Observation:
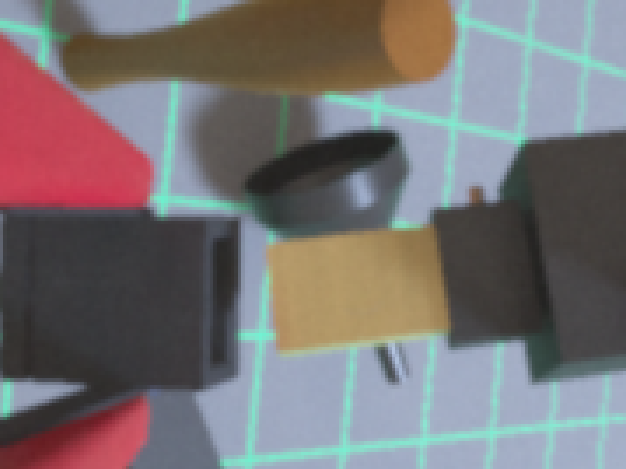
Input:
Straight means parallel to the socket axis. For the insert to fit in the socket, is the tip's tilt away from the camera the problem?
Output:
No
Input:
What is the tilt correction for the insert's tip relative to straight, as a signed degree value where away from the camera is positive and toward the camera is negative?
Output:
+18°
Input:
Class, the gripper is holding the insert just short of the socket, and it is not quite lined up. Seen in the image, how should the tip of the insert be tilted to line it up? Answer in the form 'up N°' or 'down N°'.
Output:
up 10°
